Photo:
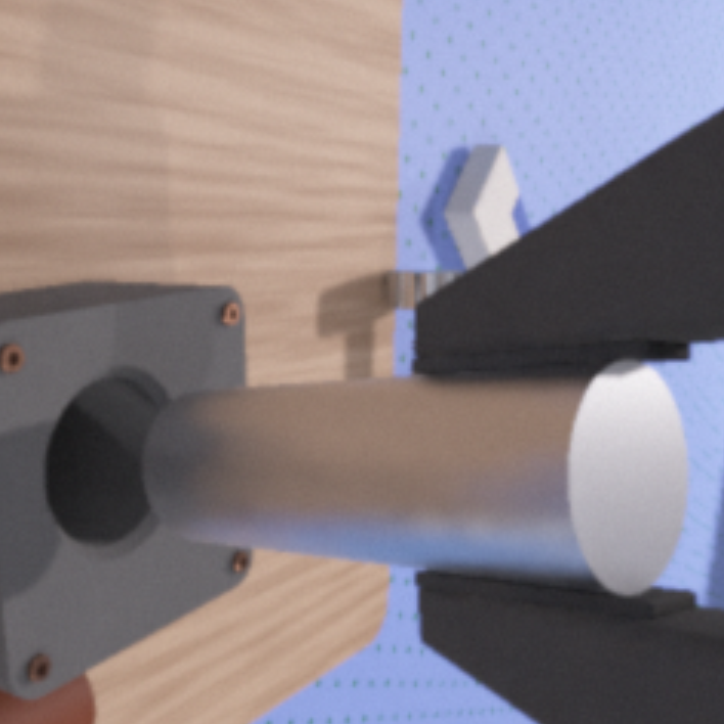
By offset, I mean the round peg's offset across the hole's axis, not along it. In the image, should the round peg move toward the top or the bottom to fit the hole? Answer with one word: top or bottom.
bottom

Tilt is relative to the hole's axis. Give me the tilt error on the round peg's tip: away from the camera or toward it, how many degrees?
Away from the camera, 15°

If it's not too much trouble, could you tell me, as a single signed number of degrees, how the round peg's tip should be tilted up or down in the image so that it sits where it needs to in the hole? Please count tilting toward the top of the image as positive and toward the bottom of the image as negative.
+5°

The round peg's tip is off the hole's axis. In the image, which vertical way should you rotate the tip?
Up

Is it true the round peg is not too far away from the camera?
No
